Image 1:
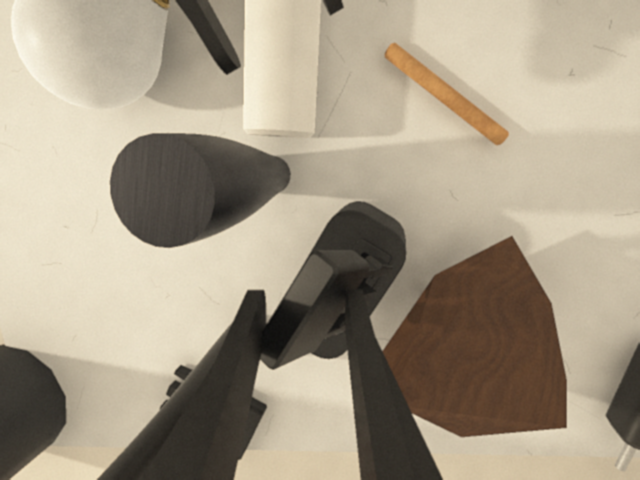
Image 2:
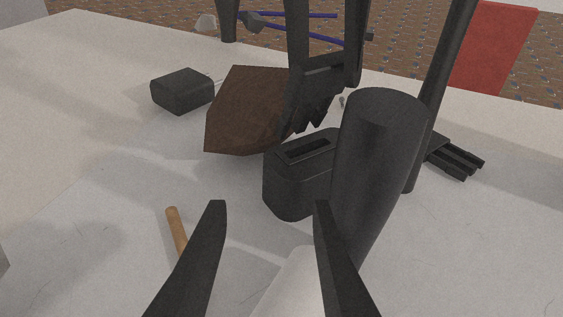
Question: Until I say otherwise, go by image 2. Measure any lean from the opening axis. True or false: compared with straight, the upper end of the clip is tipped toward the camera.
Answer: True
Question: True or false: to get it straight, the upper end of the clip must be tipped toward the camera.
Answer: False
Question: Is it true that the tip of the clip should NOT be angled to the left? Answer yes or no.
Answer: yes
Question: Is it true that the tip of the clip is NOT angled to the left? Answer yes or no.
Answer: no
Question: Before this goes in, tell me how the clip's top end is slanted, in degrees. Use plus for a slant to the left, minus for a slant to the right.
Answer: -12°
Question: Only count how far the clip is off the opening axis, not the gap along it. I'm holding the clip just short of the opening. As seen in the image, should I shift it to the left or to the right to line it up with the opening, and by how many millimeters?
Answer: To the right, 7.7 mm
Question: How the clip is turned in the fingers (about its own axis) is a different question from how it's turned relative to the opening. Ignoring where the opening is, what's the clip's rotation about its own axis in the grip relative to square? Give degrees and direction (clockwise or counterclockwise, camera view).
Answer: 35° clockwise
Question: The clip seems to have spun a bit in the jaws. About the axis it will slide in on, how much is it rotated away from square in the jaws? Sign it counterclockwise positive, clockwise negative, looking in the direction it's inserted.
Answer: -35°
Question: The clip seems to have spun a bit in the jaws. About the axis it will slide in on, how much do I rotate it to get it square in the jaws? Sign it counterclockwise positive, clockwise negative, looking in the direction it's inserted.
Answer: 35°
